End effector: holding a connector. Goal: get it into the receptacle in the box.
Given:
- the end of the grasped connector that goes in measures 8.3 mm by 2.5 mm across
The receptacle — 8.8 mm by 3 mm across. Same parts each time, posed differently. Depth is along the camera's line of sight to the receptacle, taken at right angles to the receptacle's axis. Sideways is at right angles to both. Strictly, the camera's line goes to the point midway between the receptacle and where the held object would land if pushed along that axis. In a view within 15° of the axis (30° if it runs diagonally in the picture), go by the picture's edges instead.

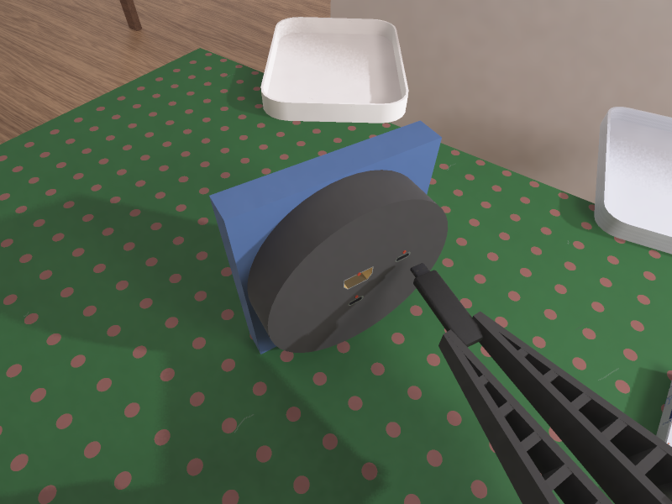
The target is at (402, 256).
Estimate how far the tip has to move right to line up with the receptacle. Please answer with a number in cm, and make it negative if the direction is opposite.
-0.20
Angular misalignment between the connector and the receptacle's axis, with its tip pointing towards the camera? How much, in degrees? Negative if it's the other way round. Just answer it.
-3
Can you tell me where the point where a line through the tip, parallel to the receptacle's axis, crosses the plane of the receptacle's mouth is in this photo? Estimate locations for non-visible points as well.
(405, 254)

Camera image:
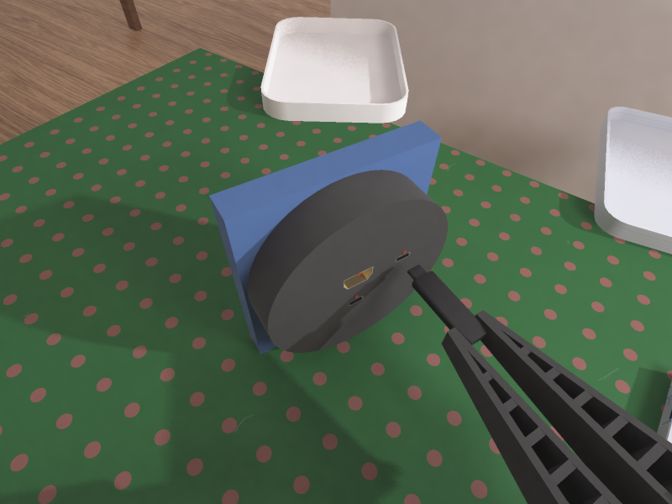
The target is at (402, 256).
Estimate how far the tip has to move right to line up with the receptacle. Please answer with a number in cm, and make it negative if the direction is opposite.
0.00
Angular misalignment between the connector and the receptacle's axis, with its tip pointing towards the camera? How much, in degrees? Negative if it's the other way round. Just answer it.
0
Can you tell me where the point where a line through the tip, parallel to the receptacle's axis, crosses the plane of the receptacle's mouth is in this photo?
(402, 256)

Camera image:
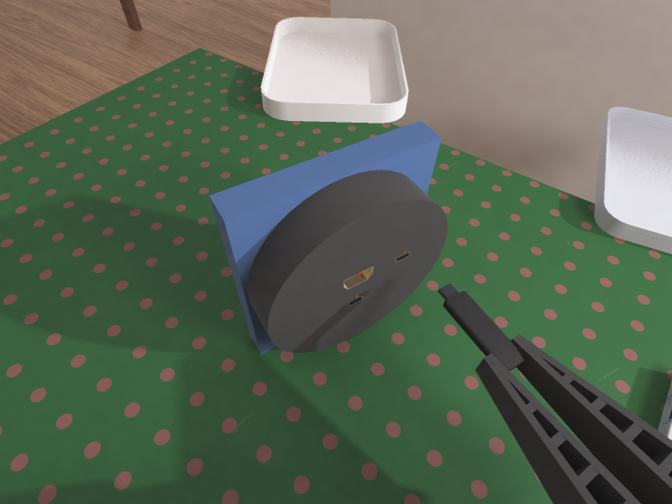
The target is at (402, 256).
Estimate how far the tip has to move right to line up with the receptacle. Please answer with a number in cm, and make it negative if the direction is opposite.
-0.50
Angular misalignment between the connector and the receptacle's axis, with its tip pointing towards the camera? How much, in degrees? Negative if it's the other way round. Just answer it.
-1
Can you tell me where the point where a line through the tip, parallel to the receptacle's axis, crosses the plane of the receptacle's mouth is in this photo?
(410, 251)

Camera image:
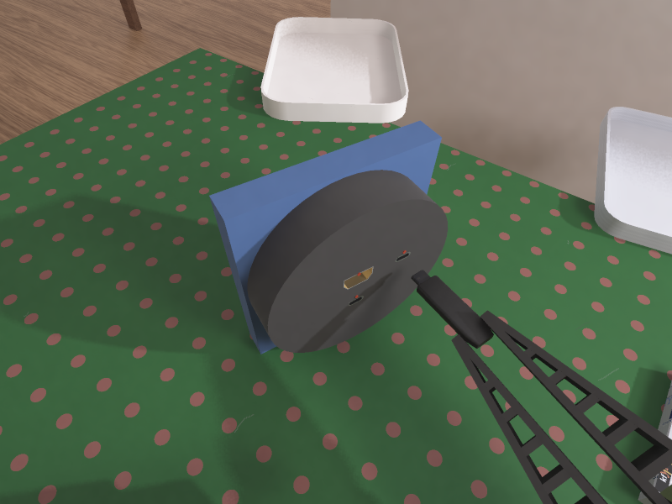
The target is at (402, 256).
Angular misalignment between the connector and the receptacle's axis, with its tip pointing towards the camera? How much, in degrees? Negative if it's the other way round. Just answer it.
-1
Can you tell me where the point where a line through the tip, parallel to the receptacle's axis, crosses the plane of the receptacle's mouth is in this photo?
(404, 259)

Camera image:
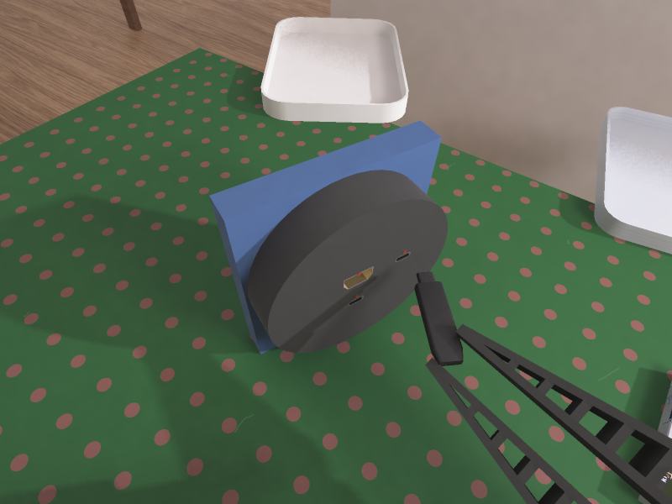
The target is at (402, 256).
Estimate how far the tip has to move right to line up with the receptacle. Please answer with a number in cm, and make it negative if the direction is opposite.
-0.24
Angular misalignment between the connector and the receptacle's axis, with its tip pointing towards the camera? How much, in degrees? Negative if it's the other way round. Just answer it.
-14
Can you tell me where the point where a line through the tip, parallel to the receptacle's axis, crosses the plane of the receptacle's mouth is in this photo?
(403, 250)

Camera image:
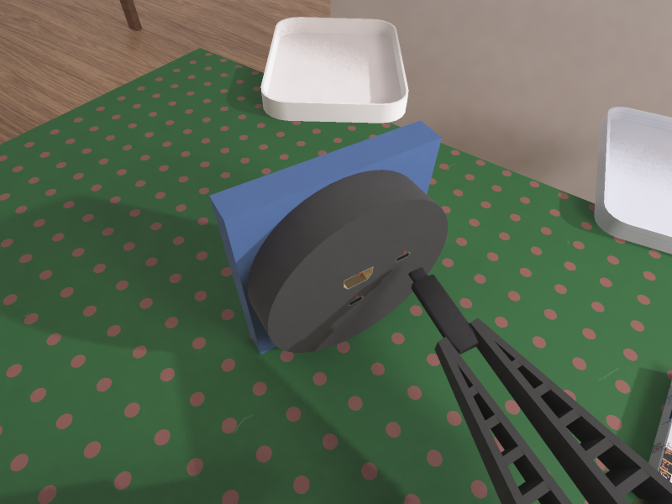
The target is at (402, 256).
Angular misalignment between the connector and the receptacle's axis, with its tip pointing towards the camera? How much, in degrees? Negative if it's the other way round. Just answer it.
-5
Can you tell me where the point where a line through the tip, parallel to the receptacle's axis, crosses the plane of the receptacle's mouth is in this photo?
(403, 257)

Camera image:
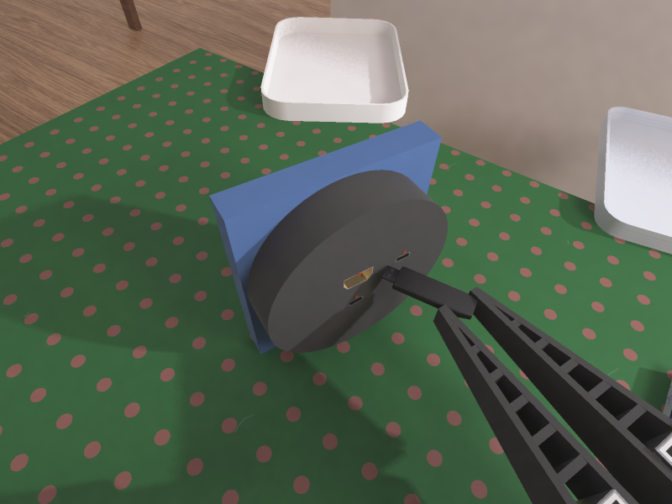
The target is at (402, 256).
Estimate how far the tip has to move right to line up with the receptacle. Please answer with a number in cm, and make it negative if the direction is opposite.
1.21
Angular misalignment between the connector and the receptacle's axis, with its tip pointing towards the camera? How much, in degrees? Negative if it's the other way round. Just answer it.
18
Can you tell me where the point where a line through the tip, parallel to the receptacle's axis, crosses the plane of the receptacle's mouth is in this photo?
(382, 268)

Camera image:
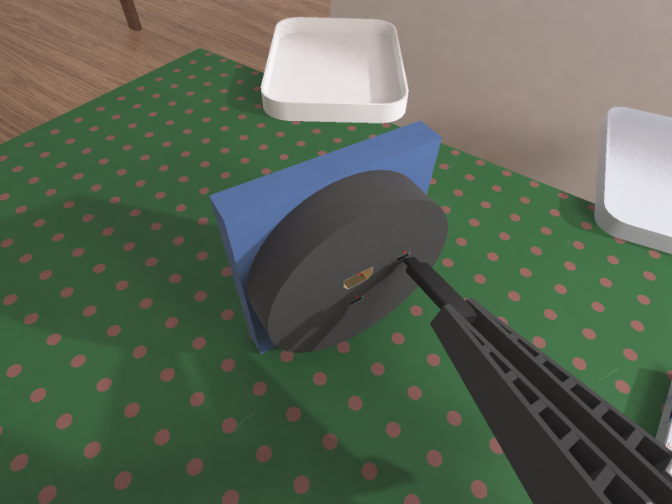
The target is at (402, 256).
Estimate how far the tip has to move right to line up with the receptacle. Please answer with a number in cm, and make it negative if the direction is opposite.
-0.15
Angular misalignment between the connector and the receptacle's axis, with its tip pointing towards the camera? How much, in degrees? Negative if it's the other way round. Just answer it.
-13
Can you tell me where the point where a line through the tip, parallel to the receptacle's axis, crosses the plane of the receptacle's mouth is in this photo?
(405, 255)
